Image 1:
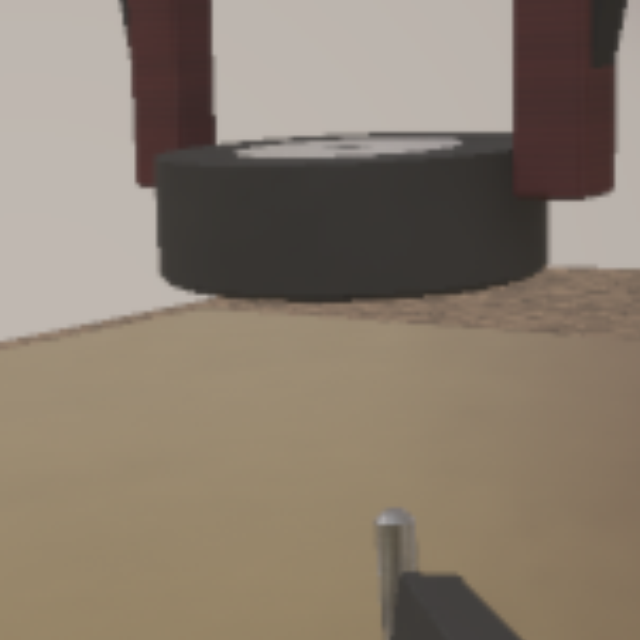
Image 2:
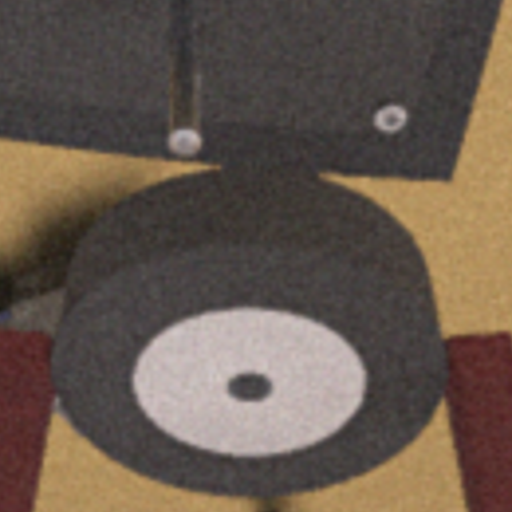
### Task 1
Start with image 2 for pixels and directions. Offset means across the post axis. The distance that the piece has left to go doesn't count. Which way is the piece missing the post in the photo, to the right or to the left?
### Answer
It's missing it to the right.

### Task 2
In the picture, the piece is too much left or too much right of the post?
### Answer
Too much right

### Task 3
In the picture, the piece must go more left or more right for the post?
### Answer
More left

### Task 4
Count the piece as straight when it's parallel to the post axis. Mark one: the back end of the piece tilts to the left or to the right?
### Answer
left

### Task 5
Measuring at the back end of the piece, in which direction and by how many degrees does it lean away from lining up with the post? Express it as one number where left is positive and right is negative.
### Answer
+4°

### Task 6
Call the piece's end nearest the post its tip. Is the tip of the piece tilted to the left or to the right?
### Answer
The tip is tilted to the right.

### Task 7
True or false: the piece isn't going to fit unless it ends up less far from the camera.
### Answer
True
